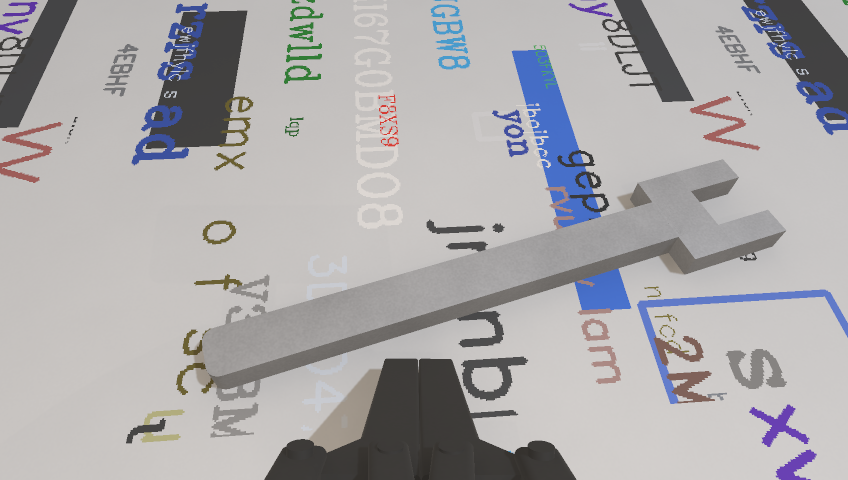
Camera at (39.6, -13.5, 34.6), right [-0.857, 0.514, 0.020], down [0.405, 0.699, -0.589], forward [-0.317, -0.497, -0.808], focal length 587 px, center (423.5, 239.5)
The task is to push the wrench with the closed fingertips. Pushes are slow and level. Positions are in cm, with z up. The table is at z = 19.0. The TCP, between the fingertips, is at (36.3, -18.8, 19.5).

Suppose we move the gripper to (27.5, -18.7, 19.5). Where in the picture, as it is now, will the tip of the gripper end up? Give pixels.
(659, 251)

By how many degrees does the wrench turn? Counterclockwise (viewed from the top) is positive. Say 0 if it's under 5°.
0

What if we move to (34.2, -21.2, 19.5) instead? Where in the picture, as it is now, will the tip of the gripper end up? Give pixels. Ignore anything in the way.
(438, 285)

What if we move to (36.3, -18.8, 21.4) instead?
(419, 350)
